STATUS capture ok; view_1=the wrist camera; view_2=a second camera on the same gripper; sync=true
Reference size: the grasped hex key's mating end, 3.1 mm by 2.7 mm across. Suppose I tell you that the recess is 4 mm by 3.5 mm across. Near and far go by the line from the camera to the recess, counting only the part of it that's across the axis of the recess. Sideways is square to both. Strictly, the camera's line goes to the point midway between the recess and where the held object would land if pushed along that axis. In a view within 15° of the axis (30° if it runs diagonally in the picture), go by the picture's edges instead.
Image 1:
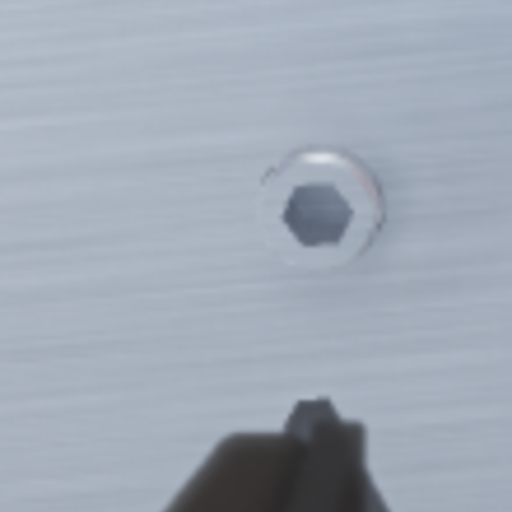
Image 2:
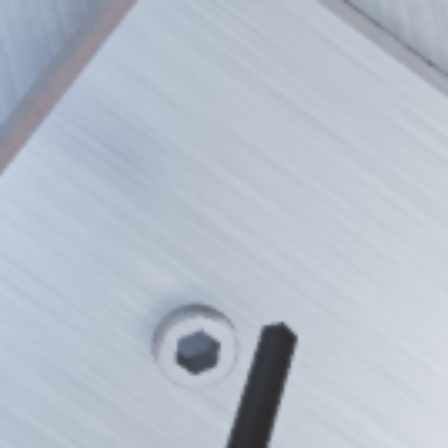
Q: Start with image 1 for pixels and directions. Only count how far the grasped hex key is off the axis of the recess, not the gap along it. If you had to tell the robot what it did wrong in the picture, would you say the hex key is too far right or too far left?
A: I'd say it's too far right.
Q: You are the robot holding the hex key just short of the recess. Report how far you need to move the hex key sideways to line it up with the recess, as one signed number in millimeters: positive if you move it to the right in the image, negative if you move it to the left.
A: -4 mm
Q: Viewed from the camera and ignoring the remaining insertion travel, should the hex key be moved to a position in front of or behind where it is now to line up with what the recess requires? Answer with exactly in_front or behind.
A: in_front
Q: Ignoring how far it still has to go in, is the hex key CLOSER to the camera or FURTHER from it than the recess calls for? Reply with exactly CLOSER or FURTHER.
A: FURTHER
